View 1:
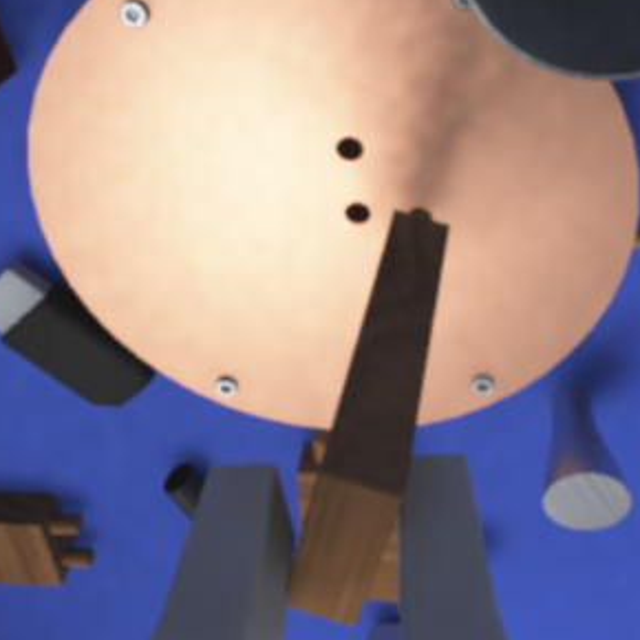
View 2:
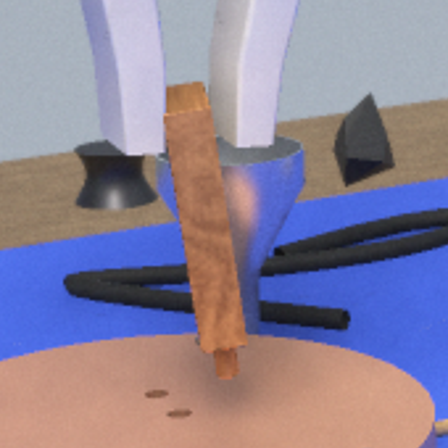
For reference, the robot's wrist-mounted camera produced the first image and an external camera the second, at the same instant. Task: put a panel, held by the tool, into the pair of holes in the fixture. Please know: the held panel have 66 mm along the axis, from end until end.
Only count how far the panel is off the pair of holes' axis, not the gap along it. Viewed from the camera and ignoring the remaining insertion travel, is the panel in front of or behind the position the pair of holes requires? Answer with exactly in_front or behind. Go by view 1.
behind
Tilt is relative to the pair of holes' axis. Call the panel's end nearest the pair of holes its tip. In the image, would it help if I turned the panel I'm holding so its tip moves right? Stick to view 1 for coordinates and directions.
No
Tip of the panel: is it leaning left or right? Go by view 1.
Right.
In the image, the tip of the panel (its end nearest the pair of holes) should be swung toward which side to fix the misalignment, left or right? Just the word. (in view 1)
left
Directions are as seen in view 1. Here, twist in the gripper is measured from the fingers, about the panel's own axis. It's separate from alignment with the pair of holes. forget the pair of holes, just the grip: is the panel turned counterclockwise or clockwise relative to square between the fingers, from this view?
clockwise
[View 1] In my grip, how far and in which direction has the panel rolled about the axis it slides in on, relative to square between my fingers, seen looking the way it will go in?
17.9° clockwise
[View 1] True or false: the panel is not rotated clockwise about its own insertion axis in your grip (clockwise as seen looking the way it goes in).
False
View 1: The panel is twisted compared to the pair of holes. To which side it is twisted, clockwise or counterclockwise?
Clockwise
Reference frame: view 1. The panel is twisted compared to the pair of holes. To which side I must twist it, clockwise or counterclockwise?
Counterclockwise
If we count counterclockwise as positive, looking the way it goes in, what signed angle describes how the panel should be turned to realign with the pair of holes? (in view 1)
17.7°
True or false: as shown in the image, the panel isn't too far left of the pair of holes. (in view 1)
True
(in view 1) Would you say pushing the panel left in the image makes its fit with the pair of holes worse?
No
